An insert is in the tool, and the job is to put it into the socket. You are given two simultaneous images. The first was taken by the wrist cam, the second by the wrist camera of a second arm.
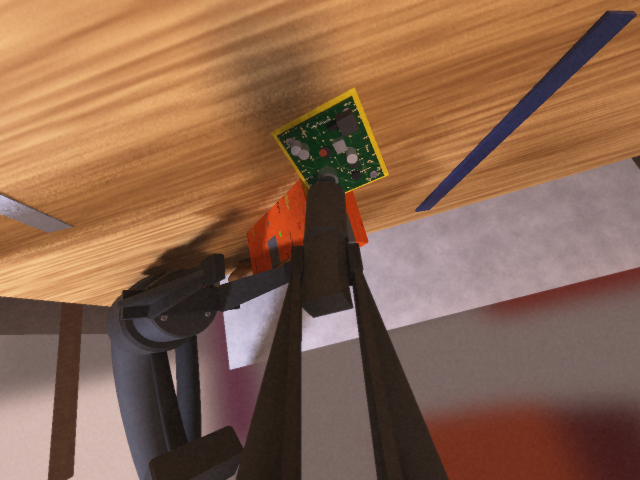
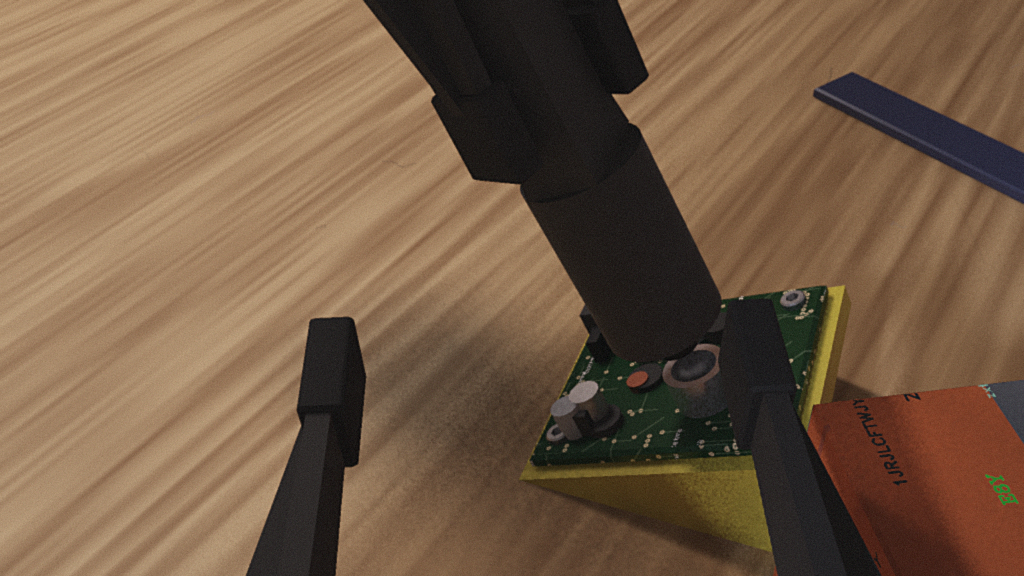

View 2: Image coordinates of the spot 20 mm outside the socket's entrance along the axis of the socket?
(653, 281)

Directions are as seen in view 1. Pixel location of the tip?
(325, 189)

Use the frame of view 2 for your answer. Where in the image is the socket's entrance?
(693, 365)

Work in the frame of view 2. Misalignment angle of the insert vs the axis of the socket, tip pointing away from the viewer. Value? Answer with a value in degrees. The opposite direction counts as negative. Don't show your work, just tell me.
2

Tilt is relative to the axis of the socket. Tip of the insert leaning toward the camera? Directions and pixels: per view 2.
No

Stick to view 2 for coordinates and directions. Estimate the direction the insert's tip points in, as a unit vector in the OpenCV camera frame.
[0.46, 0.74, 0.49]

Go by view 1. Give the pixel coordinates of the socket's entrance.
(328, 182)

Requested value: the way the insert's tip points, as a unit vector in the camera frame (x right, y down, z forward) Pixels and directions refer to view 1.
[0.01, -0.73, 0.69]

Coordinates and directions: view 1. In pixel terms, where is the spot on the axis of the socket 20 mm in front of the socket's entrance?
(330, 203)

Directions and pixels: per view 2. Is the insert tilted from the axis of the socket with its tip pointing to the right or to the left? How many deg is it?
right, 2°

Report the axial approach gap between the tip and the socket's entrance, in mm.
6.5 mm

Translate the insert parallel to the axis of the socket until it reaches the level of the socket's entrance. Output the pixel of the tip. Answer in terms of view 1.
(325, 183)

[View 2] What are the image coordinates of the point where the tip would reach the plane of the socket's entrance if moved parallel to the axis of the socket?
(690, 372)

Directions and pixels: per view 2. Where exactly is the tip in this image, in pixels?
(678, 345)

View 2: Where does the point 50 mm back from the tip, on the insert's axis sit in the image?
(556, 117)

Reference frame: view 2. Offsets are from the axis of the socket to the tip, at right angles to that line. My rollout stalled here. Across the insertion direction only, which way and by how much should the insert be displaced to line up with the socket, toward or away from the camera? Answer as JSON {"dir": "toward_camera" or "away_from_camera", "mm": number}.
{"dir": "away_from_camera", "mm": 1.5}

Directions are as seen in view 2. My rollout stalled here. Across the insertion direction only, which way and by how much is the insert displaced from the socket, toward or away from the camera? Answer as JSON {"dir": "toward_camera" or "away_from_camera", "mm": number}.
{"dir": "toward_camera", "mm": 1.5}

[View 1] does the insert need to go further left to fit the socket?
no

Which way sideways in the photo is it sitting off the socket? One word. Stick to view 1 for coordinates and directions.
left
